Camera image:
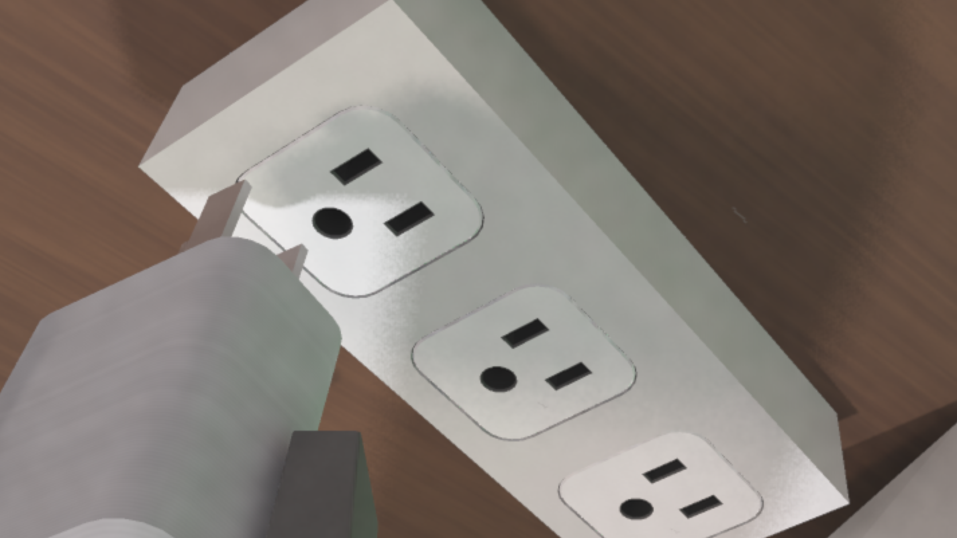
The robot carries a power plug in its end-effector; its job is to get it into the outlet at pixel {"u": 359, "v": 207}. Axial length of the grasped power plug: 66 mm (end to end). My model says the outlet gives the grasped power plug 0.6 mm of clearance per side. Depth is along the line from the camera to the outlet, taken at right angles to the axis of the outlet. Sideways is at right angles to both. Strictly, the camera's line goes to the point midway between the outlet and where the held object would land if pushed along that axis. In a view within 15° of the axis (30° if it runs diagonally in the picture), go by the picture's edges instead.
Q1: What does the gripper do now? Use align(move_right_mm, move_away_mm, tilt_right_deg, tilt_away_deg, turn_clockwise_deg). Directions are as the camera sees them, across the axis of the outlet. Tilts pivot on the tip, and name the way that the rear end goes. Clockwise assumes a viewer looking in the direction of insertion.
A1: align(16.3, 7.8, 0, 1, -7)
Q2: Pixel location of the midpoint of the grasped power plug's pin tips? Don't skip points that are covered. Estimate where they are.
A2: (231, 235)
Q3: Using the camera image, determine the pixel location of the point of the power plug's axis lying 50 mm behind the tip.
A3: (114, 519)
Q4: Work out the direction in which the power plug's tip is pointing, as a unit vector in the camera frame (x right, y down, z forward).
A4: [0.01, -0.60, 0.80]
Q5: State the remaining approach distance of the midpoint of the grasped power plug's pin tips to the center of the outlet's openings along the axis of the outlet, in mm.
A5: 24.1 mm
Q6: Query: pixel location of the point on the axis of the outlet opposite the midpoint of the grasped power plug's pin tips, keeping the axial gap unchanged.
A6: (328, 308)
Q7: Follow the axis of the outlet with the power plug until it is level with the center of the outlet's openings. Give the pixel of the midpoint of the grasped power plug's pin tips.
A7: (272, 137)
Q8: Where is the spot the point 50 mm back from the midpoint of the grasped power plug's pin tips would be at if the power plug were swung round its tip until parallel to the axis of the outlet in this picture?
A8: (108, 523)
